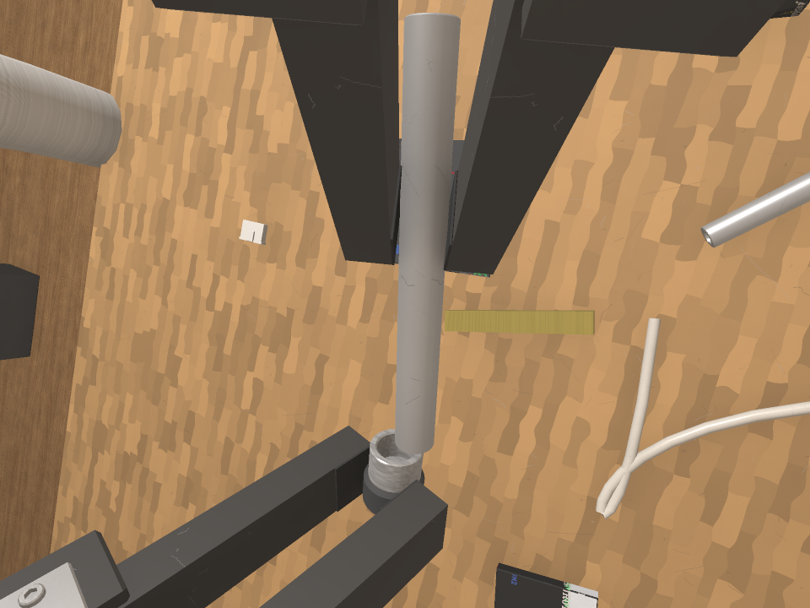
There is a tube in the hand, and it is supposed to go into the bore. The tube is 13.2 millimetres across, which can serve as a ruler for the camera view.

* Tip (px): (414, 440)
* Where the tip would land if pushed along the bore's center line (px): (413, 447)
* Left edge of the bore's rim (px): (377, 443)

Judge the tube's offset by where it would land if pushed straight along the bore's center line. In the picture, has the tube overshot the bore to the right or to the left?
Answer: It has overshot to the right.

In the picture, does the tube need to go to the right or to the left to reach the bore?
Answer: It needs to go to the left.

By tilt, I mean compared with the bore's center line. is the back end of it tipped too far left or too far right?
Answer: left
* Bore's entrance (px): (397, 445)
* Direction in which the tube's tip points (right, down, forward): [-0.03, 0.92, 0.39]

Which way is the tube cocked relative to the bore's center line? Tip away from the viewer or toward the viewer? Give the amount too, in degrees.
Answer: 0°

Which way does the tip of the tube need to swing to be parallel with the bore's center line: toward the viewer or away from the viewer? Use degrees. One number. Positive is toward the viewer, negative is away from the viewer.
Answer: 0
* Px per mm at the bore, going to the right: 2.9
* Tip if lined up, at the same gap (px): (397, 438)
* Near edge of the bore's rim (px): (395, 459)
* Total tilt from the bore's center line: 3°
